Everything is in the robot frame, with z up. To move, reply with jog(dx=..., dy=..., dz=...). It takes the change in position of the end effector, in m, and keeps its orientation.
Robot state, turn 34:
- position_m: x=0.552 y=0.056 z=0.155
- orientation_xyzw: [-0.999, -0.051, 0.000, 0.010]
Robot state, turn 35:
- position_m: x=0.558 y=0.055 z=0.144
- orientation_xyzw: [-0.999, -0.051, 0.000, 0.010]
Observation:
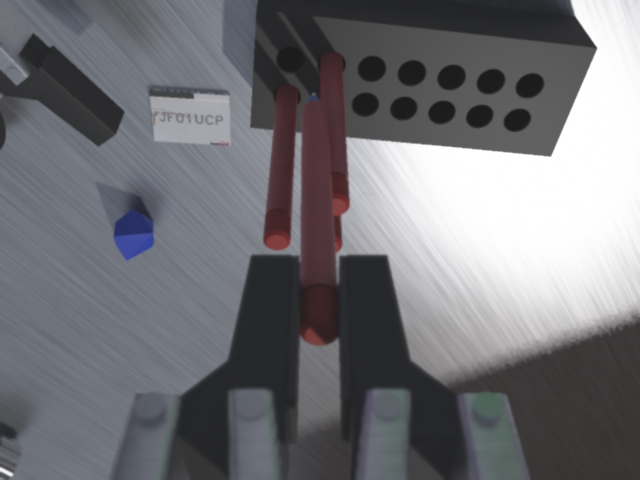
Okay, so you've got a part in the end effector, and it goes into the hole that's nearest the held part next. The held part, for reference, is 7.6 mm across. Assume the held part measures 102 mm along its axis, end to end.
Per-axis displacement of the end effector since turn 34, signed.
x=0.006 y=-0.001 z=-0.011

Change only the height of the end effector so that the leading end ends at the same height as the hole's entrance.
jog(dx=0.000, dy=0.000, dz=-0.030)
